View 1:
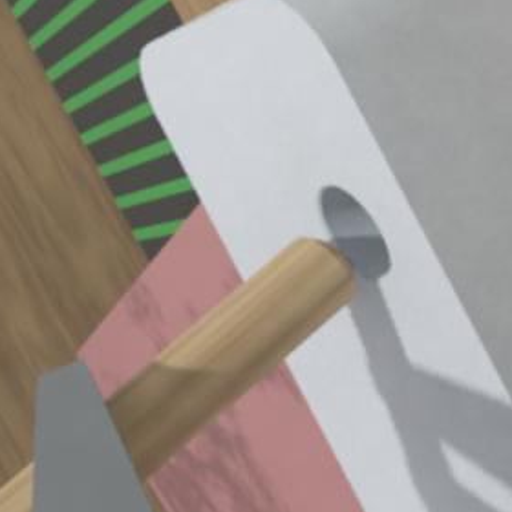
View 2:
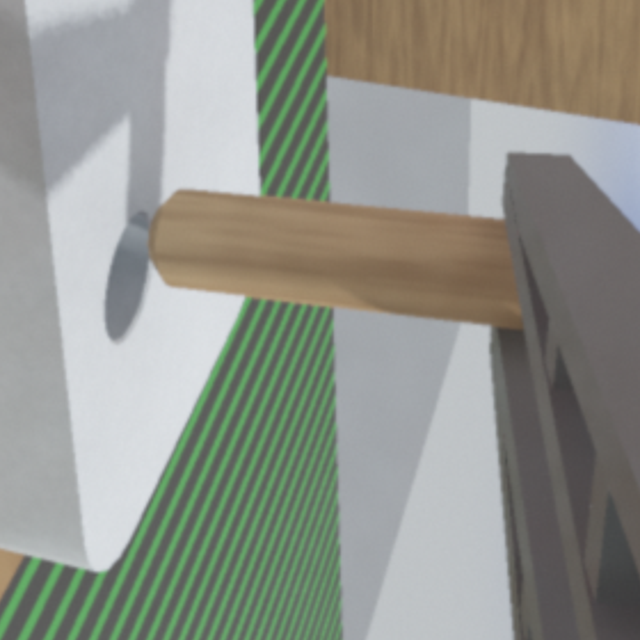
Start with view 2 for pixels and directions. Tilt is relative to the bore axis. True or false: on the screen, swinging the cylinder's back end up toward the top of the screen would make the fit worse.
True

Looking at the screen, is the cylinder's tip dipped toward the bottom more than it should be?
Yes

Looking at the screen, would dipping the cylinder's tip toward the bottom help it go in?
No

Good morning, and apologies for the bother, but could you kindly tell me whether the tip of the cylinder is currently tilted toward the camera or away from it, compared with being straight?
Away

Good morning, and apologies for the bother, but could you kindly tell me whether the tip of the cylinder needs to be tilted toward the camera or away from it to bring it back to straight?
Toward

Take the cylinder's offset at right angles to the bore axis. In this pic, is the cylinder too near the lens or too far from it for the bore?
Too far

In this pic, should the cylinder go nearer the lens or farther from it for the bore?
Nearer

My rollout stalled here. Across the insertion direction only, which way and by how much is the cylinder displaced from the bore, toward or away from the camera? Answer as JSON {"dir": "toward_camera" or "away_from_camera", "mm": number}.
{"dir": "away_from_camera", "mm": 1}

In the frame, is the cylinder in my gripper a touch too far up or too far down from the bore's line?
up

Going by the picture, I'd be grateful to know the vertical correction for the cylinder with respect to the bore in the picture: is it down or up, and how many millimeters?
Down, 3 mm

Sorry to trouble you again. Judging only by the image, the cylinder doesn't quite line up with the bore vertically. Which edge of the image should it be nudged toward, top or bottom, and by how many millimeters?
Bottom, 3 mm
